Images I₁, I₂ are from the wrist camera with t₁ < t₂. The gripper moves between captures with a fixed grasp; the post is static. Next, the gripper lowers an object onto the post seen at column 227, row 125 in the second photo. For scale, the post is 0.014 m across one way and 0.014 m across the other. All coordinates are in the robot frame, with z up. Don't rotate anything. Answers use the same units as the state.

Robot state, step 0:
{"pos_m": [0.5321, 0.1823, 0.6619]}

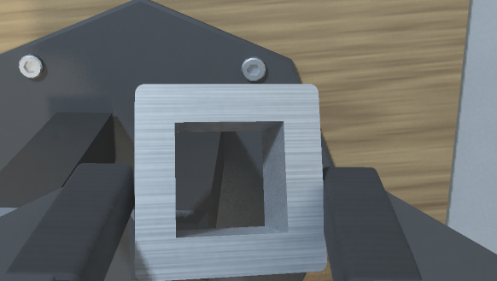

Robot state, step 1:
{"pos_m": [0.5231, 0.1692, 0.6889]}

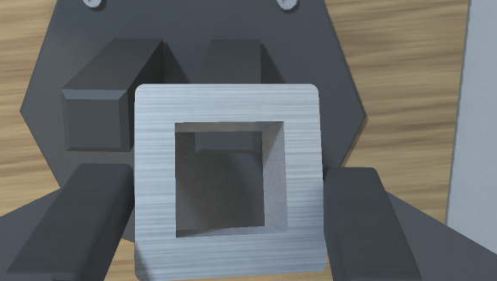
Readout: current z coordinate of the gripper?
0.6889 m

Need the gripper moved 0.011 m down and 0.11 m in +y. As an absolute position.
[0.5231, 0.2792, 0.6779]

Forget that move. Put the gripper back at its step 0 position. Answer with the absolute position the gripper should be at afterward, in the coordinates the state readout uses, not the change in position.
[0.5321, 0.1823, 0.6619]
